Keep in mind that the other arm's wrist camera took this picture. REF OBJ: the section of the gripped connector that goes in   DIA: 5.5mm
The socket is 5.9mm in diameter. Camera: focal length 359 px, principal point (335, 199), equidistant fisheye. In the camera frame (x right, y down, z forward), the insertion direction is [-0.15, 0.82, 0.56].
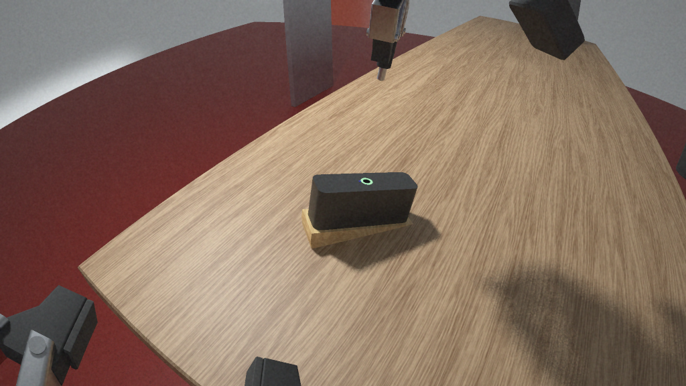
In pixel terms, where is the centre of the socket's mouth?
(366, 181)
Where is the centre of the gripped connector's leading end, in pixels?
(380, 79)
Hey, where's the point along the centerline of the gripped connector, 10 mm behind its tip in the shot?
(383, 67)
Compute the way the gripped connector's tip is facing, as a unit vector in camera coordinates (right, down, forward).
[-0.14, 0.70, 0.70]
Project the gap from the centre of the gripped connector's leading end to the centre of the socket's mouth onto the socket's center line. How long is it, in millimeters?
79 mm
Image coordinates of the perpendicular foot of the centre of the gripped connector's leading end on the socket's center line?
(388, 83)
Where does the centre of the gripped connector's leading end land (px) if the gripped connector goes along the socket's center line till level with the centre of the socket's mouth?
(360, 176)
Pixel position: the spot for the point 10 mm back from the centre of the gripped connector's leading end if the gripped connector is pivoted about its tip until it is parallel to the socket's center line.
(383, 66)
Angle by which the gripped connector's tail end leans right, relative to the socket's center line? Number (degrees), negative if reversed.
1
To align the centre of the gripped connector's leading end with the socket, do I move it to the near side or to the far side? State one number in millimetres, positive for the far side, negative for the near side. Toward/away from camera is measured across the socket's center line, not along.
-5
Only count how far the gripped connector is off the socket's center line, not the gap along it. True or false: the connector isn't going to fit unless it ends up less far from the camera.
True
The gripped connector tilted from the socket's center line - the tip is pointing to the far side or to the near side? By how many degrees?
Unclear from this view: probably between 9° to the near side and 20° to the far side. A closer look or another angle would help.
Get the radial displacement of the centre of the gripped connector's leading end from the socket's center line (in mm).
7
